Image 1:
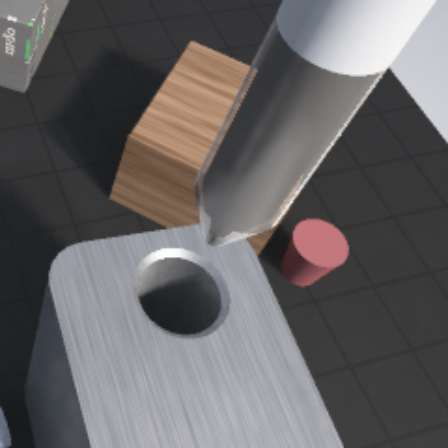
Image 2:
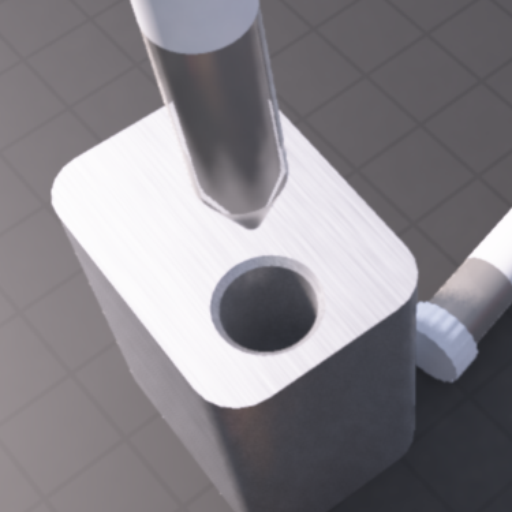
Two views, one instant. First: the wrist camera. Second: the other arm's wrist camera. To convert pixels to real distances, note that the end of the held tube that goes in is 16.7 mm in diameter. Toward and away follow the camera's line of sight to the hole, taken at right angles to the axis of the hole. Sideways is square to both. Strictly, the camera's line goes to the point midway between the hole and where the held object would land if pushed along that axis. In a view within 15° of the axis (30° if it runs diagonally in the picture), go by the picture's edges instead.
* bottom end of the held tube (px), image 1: [213, 237]
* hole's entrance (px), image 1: [181, 291]
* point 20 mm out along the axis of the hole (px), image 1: [204, 249]
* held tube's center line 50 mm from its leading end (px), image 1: [320, 58]
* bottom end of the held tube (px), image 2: [251, 220]
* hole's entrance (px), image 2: [267, 304]
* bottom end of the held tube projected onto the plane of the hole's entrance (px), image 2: [267, 297]
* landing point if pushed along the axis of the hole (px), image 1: [179, 297]
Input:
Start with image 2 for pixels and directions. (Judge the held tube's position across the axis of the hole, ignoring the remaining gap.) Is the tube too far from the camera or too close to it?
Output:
Too far from the camera, by 1.7 mm.
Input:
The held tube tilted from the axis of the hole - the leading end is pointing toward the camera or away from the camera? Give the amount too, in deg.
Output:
away, 1°
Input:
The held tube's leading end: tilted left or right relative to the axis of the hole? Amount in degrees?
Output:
right, 1°
